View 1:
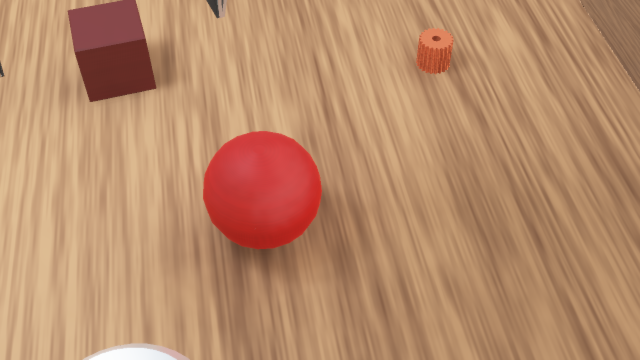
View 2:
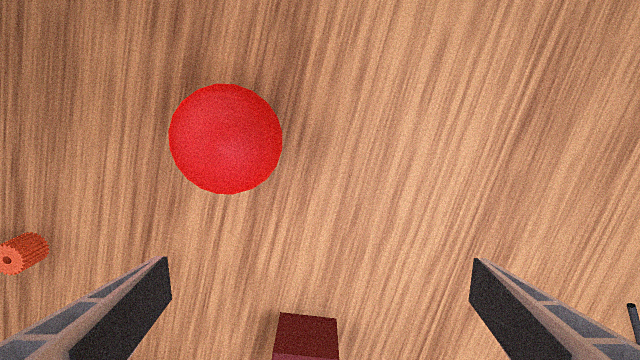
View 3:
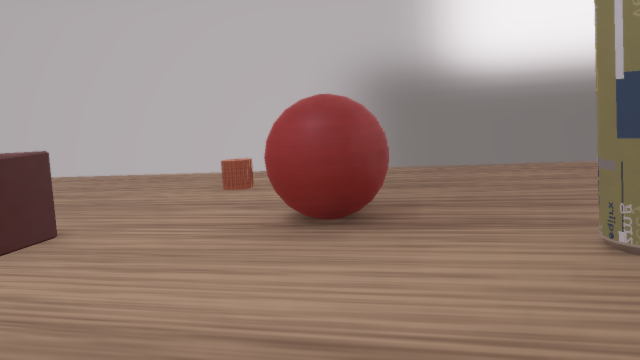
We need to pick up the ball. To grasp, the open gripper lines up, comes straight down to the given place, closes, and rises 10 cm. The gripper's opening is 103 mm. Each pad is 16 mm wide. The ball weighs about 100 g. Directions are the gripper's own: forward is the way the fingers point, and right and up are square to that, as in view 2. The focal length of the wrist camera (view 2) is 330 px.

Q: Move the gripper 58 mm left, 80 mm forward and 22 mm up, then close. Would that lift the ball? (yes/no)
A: no

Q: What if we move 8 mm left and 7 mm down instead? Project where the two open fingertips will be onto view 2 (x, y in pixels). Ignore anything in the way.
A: (150, 297) and (446, 298)

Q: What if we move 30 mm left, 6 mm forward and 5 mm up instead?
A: (92, 255) and (379, 257)

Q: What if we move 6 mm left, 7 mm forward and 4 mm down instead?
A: (163, 276) and (445, 278)

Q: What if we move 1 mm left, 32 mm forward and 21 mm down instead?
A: (204, 282) and (433, 283)

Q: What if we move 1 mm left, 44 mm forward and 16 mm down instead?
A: (213, 259) and (425, 260)

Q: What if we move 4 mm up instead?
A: (169, 268) and (471, 270)

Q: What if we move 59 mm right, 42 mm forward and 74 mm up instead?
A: (338, 63) and (588, 64)

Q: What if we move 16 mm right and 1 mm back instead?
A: (214, 279) and (517, 281)
